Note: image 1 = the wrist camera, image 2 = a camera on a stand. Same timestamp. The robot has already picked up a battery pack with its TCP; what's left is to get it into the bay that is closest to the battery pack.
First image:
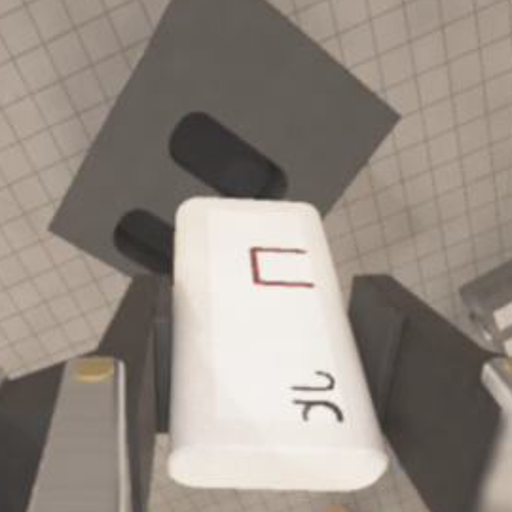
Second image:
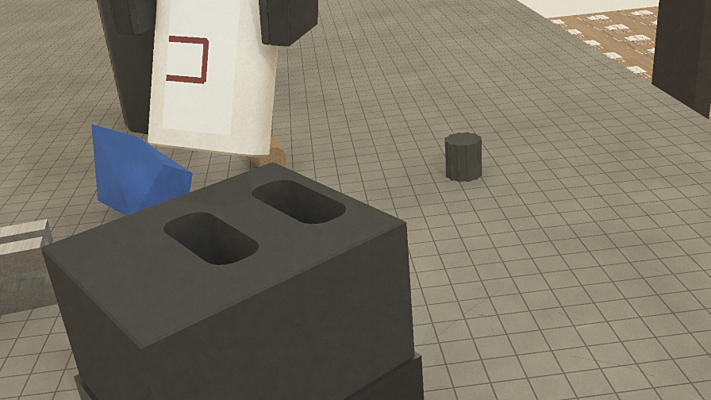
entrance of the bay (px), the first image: [229, 166]
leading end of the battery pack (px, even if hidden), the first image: [247, 223]
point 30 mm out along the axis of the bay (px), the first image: [249, 188]
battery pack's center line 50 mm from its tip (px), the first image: [268, 395]
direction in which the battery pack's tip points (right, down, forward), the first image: [0.00, -0.75, 0.66]
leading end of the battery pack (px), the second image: [208, 150]
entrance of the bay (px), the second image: [209, 236]
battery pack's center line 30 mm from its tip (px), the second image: [216, 38]
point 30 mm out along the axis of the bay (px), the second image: [189, 133]
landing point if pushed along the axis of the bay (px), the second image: [220, 219]
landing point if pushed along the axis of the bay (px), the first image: [233, 203]

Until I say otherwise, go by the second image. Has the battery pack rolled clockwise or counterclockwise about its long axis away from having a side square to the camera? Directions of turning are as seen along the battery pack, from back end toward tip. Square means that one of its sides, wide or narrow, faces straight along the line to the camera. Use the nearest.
clockwise

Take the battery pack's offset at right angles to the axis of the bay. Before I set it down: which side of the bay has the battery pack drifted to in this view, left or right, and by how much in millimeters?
Right, 4 millimeters

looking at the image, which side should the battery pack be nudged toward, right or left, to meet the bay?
left

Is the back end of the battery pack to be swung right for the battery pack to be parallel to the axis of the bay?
no

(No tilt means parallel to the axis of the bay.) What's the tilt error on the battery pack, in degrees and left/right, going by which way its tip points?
14° left

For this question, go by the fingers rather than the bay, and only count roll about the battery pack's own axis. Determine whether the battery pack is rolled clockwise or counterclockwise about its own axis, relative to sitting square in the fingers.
clockwise

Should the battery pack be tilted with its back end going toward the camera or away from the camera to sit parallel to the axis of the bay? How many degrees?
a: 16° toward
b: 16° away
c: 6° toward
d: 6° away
a

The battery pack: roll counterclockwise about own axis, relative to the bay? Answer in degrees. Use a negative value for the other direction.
31

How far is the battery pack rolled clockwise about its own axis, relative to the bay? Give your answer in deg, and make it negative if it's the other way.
-31

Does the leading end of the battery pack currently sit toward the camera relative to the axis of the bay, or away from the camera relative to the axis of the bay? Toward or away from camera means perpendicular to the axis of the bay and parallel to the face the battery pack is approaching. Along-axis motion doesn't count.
away

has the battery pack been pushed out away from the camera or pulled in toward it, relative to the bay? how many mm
pushed out away from the camera, 9 mm
